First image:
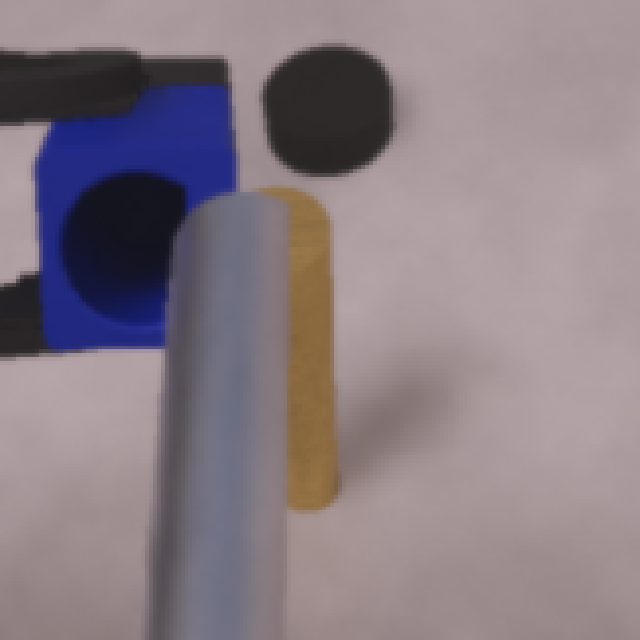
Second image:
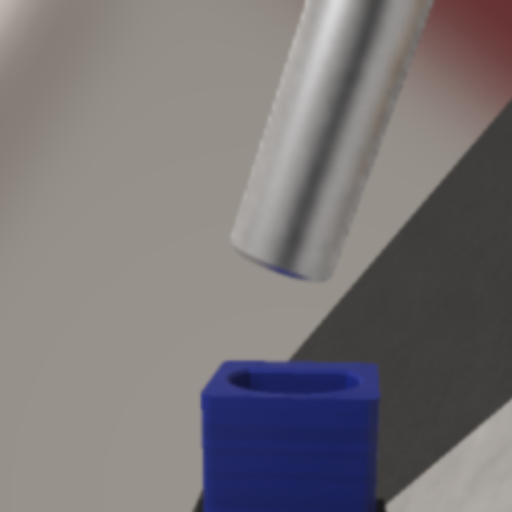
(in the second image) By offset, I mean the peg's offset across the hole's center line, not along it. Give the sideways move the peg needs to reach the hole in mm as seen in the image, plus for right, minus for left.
+2 mm
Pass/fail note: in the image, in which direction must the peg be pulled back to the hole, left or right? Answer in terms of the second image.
Right
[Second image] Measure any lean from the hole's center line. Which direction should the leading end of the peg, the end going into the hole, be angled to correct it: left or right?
right
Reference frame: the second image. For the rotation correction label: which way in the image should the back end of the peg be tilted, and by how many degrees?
Left, 19°
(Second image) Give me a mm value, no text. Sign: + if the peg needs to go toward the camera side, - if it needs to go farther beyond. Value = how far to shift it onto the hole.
12
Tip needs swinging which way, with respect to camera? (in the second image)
Toward the camera.
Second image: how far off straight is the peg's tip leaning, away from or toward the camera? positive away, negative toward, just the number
+4°
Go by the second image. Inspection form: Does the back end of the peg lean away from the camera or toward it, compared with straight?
The back end leans 4° toward the camera.
